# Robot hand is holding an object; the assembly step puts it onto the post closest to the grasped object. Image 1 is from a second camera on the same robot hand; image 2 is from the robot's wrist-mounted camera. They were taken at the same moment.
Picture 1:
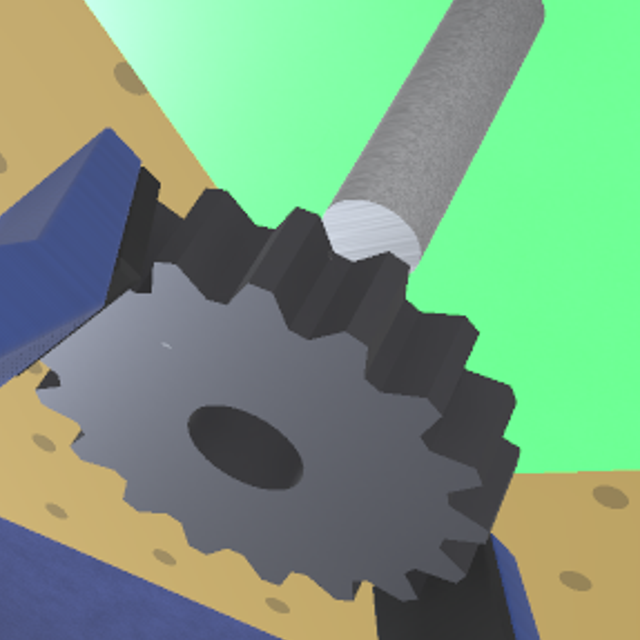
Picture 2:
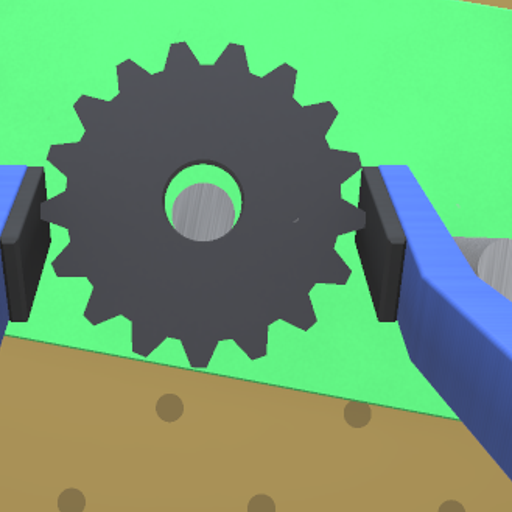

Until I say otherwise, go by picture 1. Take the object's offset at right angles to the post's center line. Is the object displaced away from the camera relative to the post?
Yes

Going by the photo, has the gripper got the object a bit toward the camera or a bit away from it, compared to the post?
A bit away from the camera, 1.2 mm.

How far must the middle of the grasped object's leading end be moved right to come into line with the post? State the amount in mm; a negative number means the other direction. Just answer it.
0.6

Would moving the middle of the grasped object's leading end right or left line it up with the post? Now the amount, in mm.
right, 0.6 mm

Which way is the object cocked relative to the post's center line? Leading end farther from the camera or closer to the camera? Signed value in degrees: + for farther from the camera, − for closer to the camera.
0
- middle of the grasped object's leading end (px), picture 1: [286, 374]
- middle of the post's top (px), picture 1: [370, 240]
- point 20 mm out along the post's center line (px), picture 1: [285, 391]
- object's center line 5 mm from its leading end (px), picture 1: [263, 416]
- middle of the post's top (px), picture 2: [203, 214]
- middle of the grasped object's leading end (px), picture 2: [203, 202]
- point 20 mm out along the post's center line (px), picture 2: [203, 212]
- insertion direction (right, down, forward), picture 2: [0.00, 0.11, 0.99]
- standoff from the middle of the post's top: 17.6 mm
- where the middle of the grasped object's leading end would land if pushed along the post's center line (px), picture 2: [203, 205]
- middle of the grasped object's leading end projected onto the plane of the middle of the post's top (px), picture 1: [360, 244]
